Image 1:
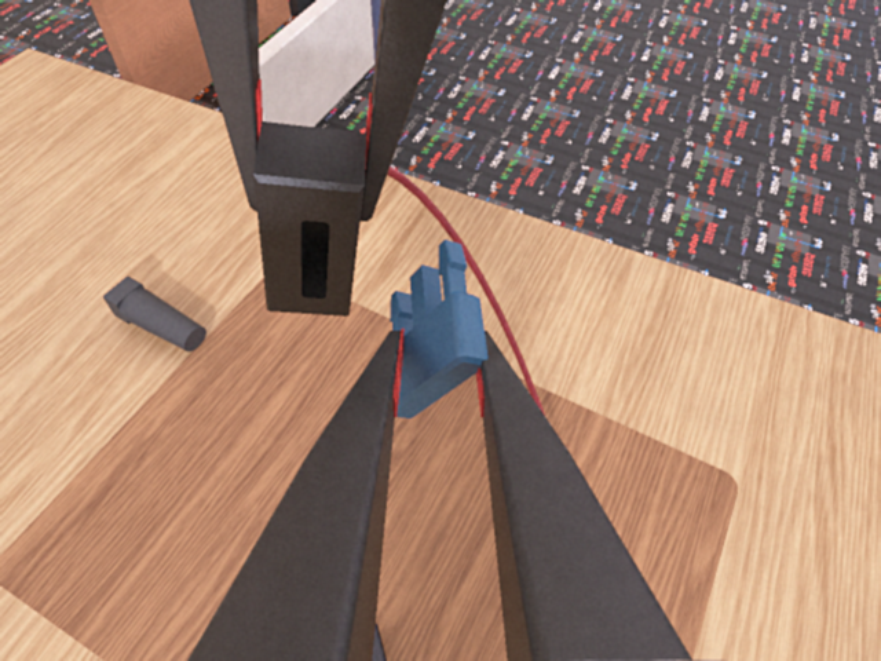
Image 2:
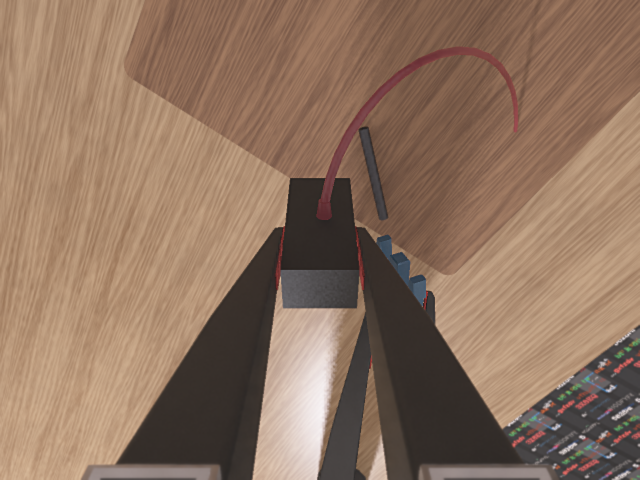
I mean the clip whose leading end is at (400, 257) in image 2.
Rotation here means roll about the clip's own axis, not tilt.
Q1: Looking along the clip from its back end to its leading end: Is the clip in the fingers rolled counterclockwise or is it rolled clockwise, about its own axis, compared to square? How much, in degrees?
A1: 31.5° clockwise
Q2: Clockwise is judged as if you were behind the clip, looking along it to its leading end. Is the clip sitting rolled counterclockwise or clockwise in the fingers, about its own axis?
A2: Clockwise
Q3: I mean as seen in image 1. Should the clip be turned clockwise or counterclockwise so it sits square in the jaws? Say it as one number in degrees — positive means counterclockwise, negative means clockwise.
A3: 31.5
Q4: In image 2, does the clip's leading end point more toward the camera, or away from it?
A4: Toward
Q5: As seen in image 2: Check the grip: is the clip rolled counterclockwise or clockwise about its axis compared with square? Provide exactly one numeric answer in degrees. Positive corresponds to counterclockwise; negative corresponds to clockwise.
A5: 31.5
